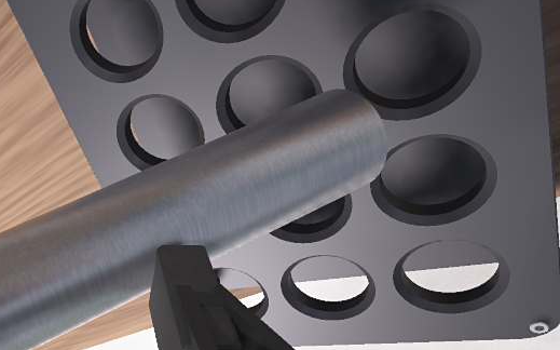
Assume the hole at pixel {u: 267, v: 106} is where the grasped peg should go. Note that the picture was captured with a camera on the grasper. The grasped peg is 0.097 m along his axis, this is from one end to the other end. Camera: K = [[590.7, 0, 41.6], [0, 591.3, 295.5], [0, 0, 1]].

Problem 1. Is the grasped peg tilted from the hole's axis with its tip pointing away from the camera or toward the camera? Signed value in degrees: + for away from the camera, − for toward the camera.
-6.6
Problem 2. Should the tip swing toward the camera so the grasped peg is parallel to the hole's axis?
no
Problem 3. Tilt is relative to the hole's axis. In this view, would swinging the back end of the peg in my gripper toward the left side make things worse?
Yes
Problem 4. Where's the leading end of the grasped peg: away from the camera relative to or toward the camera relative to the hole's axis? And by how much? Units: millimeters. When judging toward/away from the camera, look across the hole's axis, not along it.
toward, 7.5 mm
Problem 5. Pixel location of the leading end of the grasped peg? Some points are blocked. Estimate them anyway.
[349, 136]
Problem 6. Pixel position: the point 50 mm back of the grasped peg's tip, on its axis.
[162, 223]
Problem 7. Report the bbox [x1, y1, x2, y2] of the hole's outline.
[223, 63, 315, 145]
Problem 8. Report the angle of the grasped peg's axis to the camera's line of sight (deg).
45.8°
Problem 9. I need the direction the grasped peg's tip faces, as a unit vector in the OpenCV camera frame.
[0.88, -0.41, 0.24]
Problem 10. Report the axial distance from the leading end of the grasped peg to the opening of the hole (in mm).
21.4 mm
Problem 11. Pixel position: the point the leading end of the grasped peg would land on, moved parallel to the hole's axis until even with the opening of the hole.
[358, 93]
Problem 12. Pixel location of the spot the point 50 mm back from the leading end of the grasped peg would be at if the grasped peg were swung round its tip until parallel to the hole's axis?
[317, 281]
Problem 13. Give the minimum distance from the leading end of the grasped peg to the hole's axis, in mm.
21.2 mm
